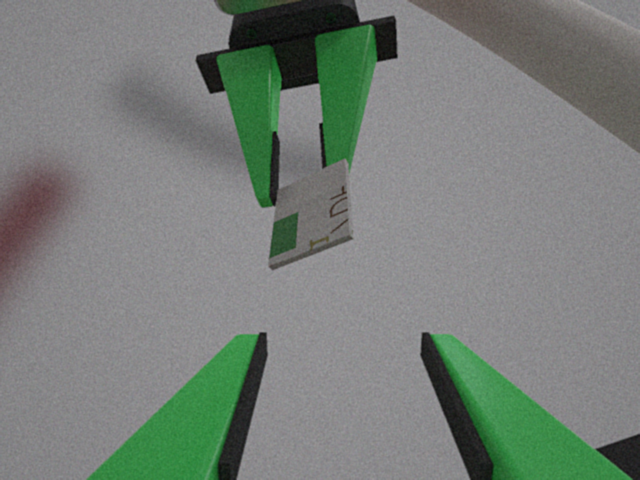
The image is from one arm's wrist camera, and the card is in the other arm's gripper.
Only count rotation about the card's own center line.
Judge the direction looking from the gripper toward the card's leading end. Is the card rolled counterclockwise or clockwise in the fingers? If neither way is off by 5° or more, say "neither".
clockwise
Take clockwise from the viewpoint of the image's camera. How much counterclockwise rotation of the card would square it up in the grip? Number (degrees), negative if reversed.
-19
